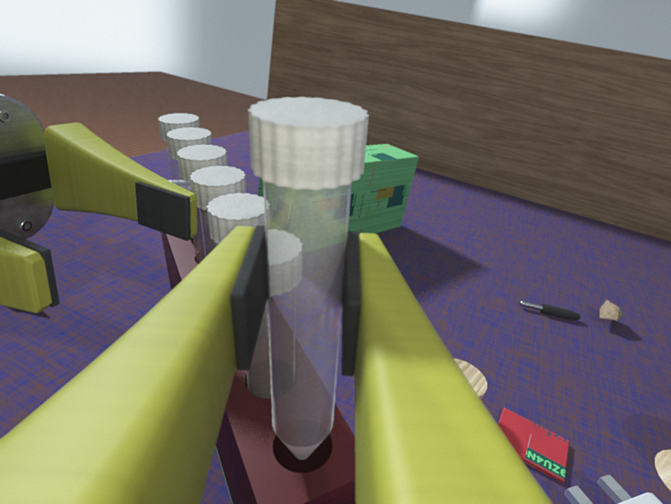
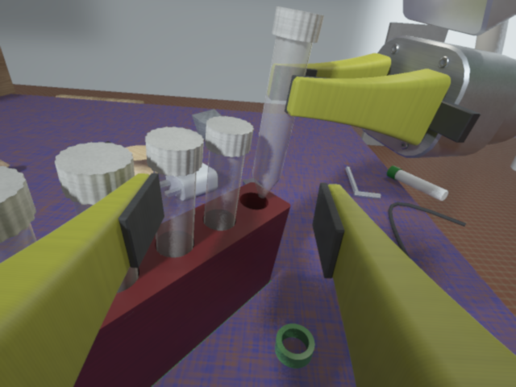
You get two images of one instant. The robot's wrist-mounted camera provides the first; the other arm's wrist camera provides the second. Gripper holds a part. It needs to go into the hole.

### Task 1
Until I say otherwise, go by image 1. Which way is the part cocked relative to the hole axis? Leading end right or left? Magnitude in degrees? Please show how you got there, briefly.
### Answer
Leading end at (302, 453)
50 mm back along its center line: (305, 315)
If it were straight, that would be at (305, 315)
The difference has a component of 0.0 px left
At about 4.49 px/mm, that's 0.0 / 4.49 = 0.0 mm
Its back end leans asin(0.0 / 50) = 0° that way
Final answer: 0°
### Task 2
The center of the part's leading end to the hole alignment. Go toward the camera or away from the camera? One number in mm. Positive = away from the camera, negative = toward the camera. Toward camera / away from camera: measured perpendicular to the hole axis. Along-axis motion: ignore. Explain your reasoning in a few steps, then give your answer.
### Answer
Image 1: leading end at (302, 453), hole at (302, 444)
Image 2: leading end at (262, 195), hole at (254, 200)
Let g be the gap along the axis, d the offset away from image 1's camera, and s the offset to the right in image 1
s ≈ -0.1 mm
In image 1 it looks -2.3 mm out along the axis: 0.57 g + 0.82 d = -2.3
In image 2 it looks 3.7 mm out along the axis: 0.82 g - 0.29 d + 0.49 s = 3.7
Solving: g = 2.9 mm, d = -4.8 mm
Final answer: 4.8
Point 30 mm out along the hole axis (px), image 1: (304, 372)
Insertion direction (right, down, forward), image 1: [-0.05, 0.85, 0.52]
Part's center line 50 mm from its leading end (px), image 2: (278, 114)
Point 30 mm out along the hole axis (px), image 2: (262, 155)
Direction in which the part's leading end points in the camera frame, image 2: [-0.16, 0.82, 0.55]
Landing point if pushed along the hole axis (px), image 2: (261, 199)
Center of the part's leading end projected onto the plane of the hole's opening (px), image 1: (302, 459)
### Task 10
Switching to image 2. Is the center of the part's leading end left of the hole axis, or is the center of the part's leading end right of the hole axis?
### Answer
Right
